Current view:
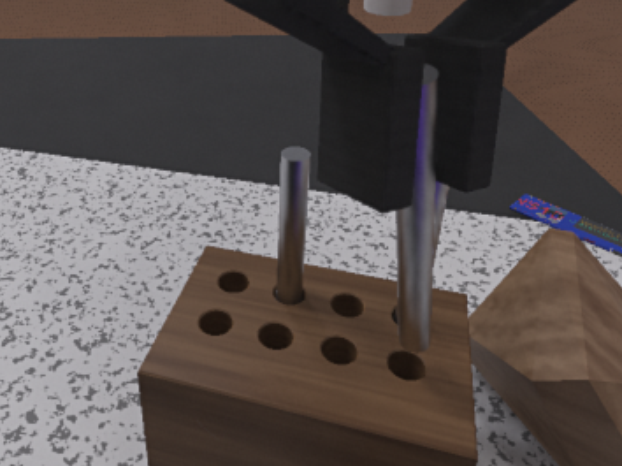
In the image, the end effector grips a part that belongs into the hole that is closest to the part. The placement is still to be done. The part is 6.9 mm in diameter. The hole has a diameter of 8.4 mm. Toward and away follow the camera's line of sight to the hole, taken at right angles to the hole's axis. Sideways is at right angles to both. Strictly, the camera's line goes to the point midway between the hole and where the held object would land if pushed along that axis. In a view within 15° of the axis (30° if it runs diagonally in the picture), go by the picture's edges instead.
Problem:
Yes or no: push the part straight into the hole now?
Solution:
No. Tilt the part's upper end 6° right and 11° to the far side, pivoting on its tip. Shift the part 0.7 mm left and 0.7 mm to the far side. Then slide it straight in.
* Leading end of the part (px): [414, 339]
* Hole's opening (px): [406, 364]
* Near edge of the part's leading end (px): [412, 352]
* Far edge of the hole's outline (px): [409, 350]
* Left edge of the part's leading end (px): [398, 335]
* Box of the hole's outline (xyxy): [387, 350, 425, 379]
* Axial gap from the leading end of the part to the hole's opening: 8.9 mm
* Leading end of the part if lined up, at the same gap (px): [411, 336]
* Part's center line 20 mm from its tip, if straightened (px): [427, 268]
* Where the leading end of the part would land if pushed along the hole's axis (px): [409, 367]
